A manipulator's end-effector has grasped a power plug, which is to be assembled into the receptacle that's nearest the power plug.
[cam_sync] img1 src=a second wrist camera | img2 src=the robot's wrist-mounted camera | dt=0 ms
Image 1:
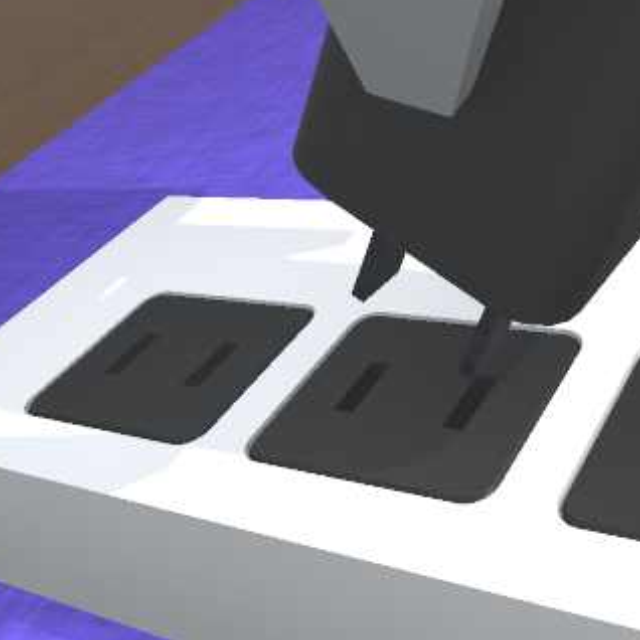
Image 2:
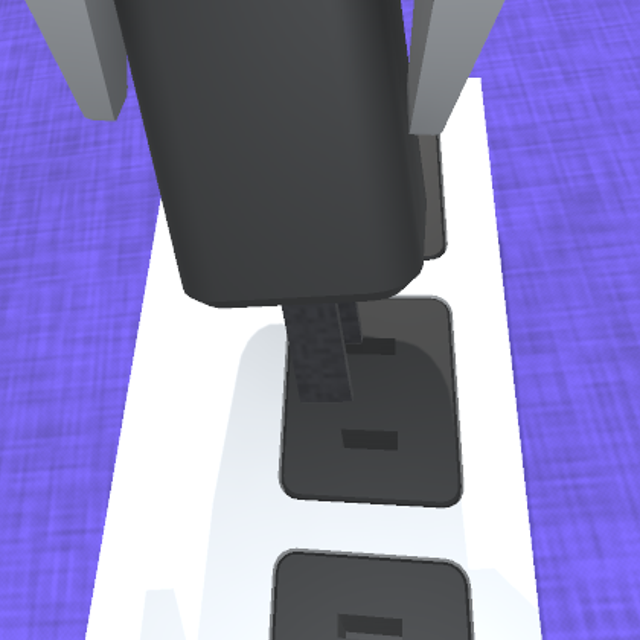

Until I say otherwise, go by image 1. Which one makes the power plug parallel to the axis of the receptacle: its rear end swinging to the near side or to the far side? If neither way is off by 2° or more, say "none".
Far side
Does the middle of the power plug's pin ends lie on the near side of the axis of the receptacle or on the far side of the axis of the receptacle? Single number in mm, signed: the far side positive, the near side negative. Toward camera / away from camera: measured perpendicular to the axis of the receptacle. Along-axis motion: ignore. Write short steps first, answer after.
Image 1: tip at [425, 321], receptacle at [414, 393]
Image 2: tip at [333, 370], receptacle at [368, 391]
Let g be the gap along the axis, d the offset away from image 1's camera, and s the offset to the right in image 1
s ≈ 3.4 mm
In image 1 it looks 5.9 mm out along the axis: 0.81 g + 0.58 d - 0.01 s = 5.9
In image 2 it looks 2.8 mm out along the axis: 0.35 g - 0.58 d + 0.74 s = 2.8
Solving: g = 5.4 mm, d = 2.7 mm
Final answer: 2.7
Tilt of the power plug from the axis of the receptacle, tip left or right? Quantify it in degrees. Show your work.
Tip at [425, 321]
30 mm back along its center line: [525, 73]
If it were straight, that would be at [329, 43]
The difference has a component of 167.8 px right
At about 11.59 px/mm, that's 167.8 / 11.59 = 14.5 mm
Its rear end leans asin(14.5 / 30) = 29° that way, so its tip points left
Final answer: Left, 29°
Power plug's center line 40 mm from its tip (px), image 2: [279, 69]
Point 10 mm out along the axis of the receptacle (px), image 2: [366, 361]
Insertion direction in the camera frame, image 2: [0.17, 0.58, 0.80]
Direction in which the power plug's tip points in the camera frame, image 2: [0.19, 0.93, 0.31]
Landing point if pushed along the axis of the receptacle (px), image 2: [336, 385]
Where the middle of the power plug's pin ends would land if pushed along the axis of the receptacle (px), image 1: [441, 365]
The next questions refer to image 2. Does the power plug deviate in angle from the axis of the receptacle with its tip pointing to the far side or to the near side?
Near side
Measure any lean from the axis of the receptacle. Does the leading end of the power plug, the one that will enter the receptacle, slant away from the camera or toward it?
toward
